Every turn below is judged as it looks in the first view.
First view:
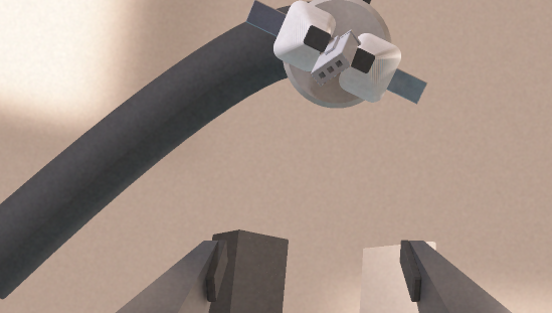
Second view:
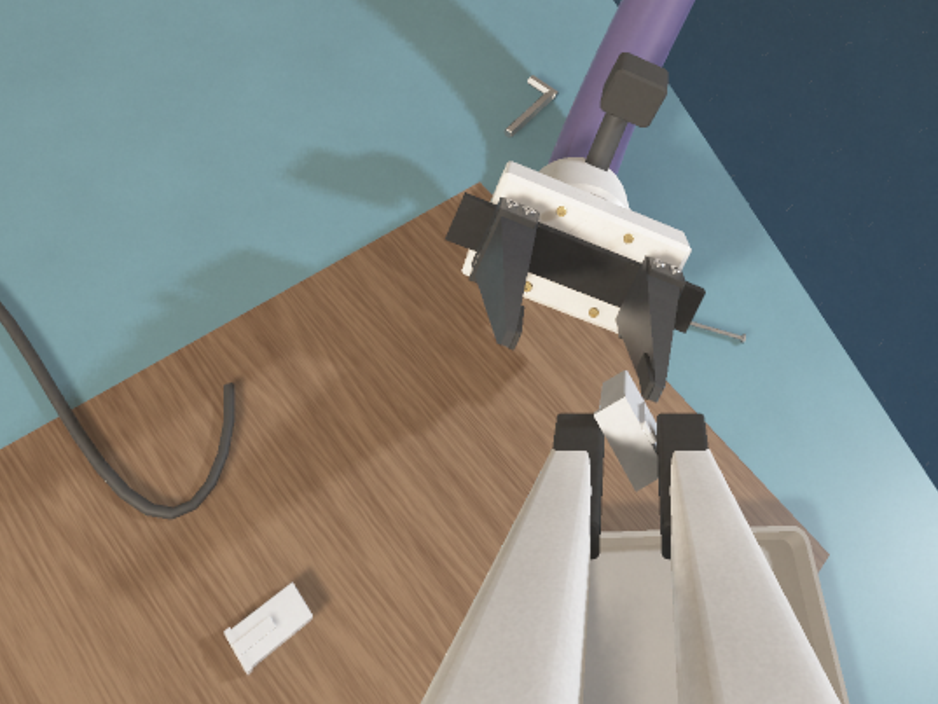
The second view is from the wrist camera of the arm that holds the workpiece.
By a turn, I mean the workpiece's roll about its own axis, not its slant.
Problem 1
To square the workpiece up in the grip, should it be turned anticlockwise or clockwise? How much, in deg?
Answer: anticlockwise, 30°
